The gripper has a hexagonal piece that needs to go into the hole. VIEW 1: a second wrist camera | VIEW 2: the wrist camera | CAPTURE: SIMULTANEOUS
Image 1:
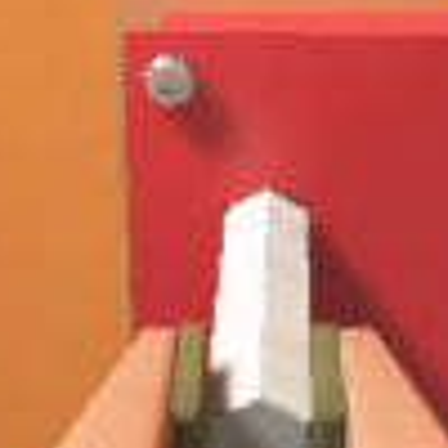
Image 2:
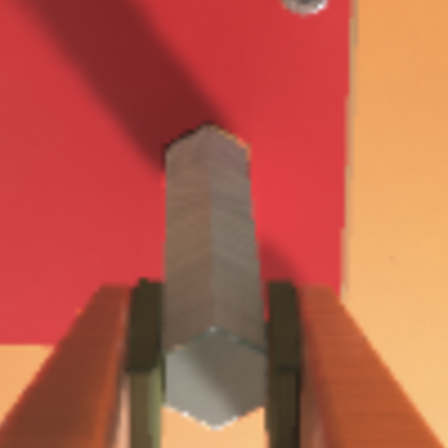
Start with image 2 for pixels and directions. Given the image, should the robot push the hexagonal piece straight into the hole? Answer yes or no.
Yes. It's lined up and straight, so guide it straight in.
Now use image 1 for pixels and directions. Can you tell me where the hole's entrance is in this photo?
[266, 229]
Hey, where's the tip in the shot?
[267, 230]
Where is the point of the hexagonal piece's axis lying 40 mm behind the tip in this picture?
[260, 395]
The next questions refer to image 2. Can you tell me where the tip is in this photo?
[206, 167]
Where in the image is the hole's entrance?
[207, 168]
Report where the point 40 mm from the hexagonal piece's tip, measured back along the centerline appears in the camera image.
[213, 330]
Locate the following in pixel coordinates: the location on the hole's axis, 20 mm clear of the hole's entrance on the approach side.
[208, 239]
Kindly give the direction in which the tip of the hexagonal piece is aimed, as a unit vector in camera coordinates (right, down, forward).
[0.00, -0.30, 0.95]
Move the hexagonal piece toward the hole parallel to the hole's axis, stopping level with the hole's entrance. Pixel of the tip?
[206, 167]
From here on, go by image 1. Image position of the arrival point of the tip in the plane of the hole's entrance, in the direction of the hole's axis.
[267, 230]
